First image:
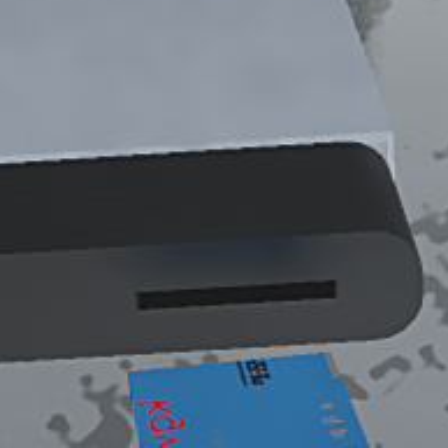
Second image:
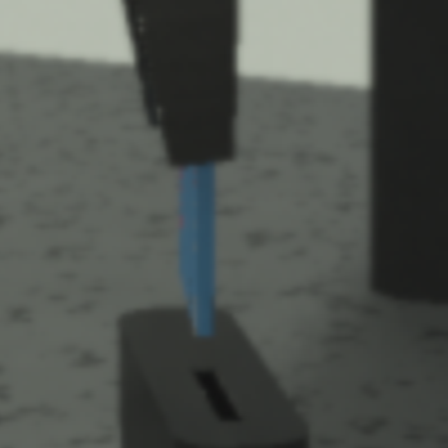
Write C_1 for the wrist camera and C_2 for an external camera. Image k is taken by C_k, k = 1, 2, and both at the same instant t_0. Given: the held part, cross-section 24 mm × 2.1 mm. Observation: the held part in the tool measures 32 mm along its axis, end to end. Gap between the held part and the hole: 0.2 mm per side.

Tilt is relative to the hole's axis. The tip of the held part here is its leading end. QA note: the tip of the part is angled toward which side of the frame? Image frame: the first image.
Left

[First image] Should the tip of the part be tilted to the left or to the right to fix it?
The tip should be tilted to the right.

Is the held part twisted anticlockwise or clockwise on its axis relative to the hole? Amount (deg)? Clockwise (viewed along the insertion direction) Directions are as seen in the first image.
3° clockwise

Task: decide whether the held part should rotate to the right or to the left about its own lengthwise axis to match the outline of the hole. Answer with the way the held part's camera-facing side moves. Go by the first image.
Left

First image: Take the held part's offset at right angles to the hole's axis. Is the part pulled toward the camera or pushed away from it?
pushed

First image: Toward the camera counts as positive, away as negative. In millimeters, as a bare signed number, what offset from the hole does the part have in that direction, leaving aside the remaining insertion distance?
-2
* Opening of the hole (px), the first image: (236, 296)
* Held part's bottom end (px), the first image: (229, 368)
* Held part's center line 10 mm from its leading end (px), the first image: (246, 423)
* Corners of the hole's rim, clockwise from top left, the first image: (137, 294), (335, 281), (335, 299), (138, 311)
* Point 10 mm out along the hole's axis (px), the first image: (242, 345)
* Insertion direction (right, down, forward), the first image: [0.01, -0.30, 0.95]
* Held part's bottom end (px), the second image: (195, 301)
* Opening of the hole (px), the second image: (217, 394)
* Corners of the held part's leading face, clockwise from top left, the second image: (178, 268), (195, 268), (214, 336), (196, 337)
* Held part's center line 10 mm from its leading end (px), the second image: (196, 219)
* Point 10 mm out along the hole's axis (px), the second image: (216, 311)
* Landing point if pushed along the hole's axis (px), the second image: (196, 391)
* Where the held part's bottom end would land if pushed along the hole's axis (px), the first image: (224, 313)

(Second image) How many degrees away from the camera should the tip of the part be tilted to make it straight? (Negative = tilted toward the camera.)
-7°
